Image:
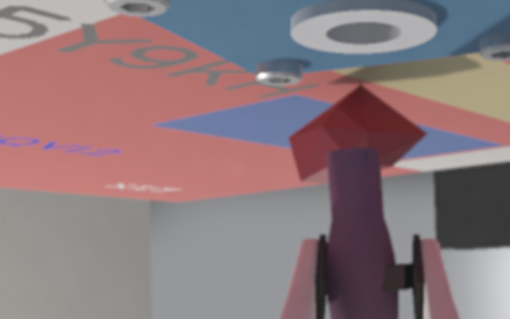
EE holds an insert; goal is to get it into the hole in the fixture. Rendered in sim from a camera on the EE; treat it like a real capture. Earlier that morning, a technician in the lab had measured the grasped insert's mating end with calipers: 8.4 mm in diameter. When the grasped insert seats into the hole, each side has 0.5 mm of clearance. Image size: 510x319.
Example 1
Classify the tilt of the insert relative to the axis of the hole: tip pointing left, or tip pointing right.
left
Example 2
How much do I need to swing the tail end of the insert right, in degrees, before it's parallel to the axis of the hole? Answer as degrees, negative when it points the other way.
-2
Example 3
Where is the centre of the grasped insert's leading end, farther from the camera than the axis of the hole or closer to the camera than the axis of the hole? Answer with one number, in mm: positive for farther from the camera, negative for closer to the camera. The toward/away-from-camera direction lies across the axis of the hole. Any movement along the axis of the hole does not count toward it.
32.0
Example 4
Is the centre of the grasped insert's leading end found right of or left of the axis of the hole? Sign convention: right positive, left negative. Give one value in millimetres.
-1.9
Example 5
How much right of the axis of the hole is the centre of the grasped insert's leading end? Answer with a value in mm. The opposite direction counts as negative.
-1.9
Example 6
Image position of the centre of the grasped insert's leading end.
[353, 151]
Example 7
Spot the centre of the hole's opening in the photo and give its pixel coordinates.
[363, 33]
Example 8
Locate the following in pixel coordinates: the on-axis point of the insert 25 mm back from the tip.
[364, 309]
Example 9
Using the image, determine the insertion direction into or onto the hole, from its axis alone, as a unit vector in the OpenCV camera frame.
[-0.03, -1.00, 0.04]
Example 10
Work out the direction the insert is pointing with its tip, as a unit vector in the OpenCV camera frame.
[-0.07, -1.00, -0.01]
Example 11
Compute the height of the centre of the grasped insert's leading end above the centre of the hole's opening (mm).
9.1 mm
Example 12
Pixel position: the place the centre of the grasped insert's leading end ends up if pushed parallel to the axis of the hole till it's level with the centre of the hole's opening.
[351, 93]
